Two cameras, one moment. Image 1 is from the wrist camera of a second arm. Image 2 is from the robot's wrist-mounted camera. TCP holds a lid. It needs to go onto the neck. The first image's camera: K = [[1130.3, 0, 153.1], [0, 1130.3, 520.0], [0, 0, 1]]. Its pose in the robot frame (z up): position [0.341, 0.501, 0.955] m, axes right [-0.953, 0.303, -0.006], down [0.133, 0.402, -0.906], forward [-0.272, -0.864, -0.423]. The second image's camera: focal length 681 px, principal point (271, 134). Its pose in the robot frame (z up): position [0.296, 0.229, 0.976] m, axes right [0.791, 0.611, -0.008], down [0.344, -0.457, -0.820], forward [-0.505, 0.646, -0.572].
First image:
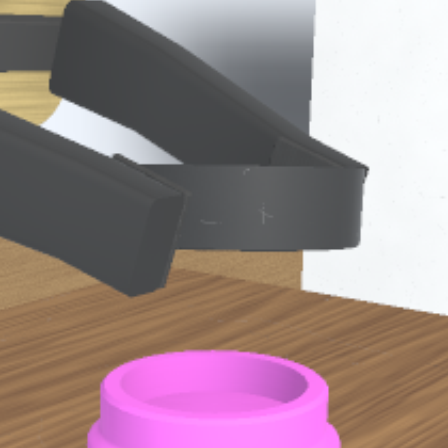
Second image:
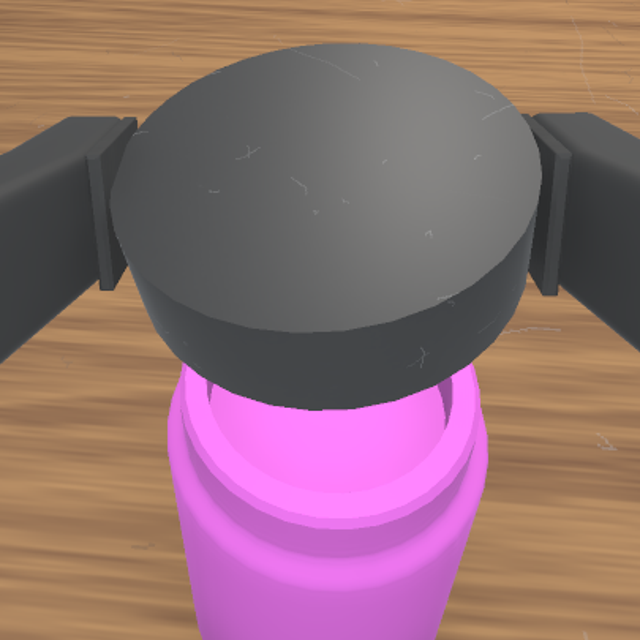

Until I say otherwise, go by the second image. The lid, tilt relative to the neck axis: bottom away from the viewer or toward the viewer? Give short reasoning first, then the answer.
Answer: If it were straight, the lid would be seen about 47° from end-on
It's seen about 43° from end-on
Its tail end leans 47 - 43 = 4° toward the viewer, so its bottom points away from the viewer
=> away
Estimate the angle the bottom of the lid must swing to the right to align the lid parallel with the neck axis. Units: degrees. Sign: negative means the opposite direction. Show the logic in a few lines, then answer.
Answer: Bottom at (327, 233)
10 mm back along its center line: (320, 180)
If it were straight, that would be at (329, 176)
The difference has a component of 9.1 px to the left
At about 7.71 px/mm, that's 9.1 / 7.71 = 1.2 mm
Its tail end leans asin(1.2 / 10) = 7° that way, so its bottom points to the right
=> -7
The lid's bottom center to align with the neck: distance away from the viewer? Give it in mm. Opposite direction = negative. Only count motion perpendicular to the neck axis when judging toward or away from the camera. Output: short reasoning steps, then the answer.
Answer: The second image: bottom at (327, 233), neck at (328, 371)
The first image: bottom at (225, 242), neck at (213, 381)
Let g be the gap along the axis, d the offset away from the second image's camera, and s the offset to the right in the second image
s ≈ -1.4 mm
In the second image it looks 18.1 mm out along the axis: 0.59 g + 0.81 d + 0.01 s = 18.1
In the first image it looks 27.6 mm out along the axis: 0.95 g - 0.19 d - 0.24 s = 27.6
Solving: g = 29.0 mm, d = 1.3 mm
=> -1.3
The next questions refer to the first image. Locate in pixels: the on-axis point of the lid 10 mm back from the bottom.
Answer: (227, 190)
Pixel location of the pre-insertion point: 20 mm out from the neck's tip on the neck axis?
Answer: (215, 287)
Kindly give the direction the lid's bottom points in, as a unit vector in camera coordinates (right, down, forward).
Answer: [-0.02, 0.96, 0.29]
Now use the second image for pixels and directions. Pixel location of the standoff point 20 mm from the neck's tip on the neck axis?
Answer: (333, 285)
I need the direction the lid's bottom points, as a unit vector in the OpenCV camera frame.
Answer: [0.13, 0.78, 0.62]
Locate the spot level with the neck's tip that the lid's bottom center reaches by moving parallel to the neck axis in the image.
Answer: (320, 363)
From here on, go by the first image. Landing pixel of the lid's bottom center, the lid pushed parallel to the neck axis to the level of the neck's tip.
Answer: (222, 381)
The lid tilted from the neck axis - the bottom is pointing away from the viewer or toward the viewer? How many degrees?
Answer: toward, 8 degrees
